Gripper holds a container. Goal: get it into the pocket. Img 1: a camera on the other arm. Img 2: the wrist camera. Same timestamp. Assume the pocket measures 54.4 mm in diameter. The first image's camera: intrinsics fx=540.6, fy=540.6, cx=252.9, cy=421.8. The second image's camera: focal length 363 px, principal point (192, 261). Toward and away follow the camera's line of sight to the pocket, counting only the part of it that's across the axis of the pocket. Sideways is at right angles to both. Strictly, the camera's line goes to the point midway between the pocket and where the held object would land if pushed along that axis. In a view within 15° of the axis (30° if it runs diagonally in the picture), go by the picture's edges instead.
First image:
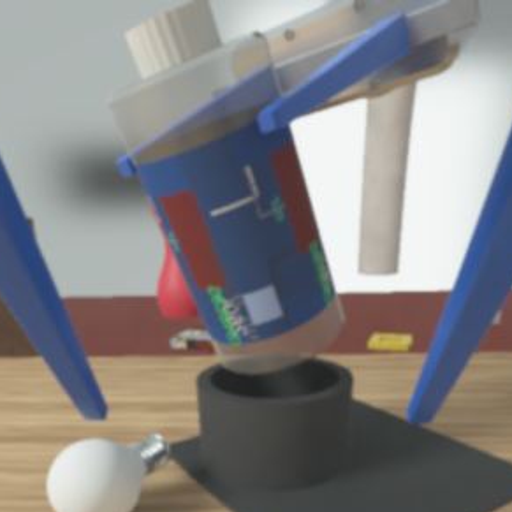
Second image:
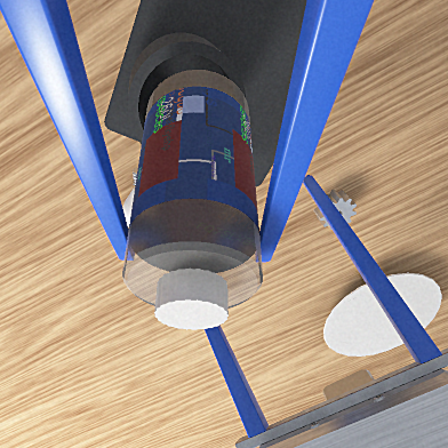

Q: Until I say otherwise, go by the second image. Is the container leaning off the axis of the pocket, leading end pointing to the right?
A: yes
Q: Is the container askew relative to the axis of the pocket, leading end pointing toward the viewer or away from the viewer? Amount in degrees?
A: toward, 15°
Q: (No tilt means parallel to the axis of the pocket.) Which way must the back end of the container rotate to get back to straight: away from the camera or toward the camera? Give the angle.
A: Toward the camera, 15°
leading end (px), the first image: (281, 339)
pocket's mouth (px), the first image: (274, 376)
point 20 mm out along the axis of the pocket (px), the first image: (273, 329)
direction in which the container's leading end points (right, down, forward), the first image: [0.33, 0.77, 0.55]
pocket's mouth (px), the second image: (187, 110)
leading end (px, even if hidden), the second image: (197, 116)
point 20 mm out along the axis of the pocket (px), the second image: (192, 121)
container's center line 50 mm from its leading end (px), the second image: (195, 188)
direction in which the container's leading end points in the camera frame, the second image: [0.03, -0.85, 0.53]
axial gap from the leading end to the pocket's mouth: 16 mm
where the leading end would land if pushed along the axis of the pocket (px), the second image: (194, 108)
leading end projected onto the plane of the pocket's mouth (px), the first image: (282, 376)
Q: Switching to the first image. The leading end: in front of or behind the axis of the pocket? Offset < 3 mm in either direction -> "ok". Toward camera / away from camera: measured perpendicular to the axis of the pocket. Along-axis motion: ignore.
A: ok
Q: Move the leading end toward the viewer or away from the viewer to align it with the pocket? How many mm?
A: away, 1 mm
